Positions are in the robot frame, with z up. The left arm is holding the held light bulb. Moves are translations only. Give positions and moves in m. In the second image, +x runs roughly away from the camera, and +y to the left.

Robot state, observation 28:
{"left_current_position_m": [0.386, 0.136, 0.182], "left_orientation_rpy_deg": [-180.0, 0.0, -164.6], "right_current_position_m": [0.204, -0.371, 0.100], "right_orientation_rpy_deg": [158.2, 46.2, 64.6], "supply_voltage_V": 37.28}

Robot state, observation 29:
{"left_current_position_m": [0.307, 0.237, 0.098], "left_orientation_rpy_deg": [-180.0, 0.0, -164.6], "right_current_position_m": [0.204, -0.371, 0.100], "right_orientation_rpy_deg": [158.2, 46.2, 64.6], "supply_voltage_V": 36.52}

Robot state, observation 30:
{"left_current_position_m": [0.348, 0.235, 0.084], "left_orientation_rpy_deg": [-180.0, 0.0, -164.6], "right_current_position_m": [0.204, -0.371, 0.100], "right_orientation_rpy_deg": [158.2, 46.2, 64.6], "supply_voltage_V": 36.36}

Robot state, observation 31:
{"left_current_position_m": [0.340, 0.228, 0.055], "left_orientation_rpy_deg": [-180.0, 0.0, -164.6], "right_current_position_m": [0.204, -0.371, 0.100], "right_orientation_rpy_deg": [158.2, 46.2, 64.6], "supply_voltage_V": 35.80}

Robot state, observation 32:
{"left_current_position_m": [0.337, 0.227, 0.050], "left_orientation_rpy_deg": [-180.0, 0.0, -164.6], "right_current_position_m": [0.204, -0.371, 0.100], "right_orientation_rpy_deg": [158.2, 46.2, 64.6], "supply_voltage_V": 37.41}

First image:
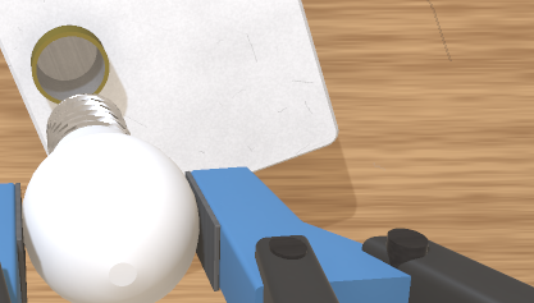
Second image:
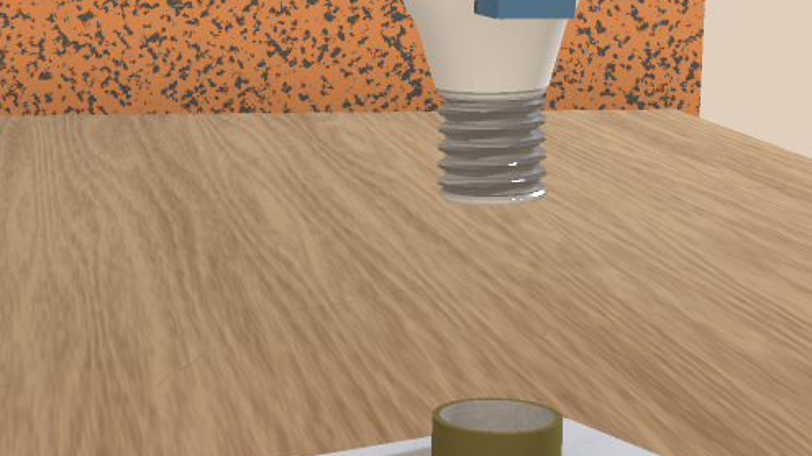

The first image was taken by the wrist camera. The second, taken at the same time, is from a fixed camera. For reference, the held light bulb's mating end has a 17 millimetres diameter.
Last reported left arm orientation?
[-180.0, 0.0, -164.6]

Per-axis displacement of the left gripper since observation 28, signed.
[-0.049, 0.091, -0.132]

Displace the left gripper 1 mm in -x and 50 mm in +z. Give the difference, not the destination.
[-0.001, 0.000, 0.050]

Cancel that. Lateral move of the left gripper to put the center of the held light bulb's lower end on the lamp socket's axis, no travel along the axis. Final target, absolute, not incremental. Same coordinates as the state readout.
[0.337, 0.225, 0.050]
